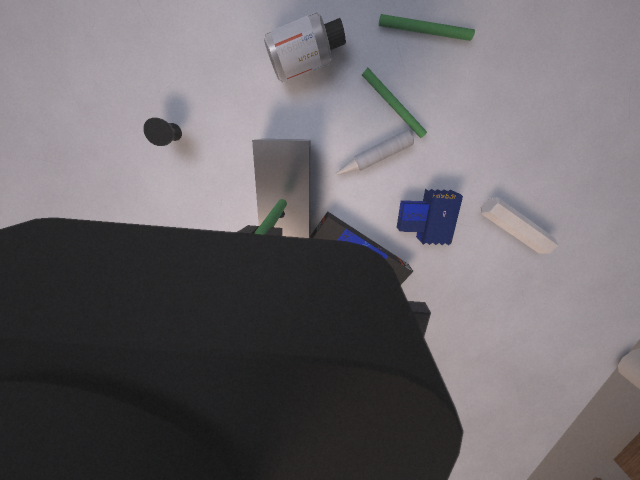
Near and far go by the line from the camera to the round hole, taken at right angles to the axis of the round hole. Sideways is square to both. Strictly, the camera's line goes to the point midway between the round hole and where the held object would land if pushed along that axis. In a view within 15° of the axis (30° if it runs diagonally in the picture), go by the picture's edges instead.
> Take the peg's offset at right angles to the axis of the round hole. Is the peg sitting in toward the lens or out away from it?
in
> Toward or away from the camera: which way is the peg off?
Toward the camera
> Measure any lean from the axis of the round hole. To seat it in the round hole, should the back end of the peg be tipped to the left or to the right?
right
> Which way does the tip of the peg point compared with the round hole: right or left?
Right
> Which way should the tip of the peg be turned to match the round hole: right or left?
Left
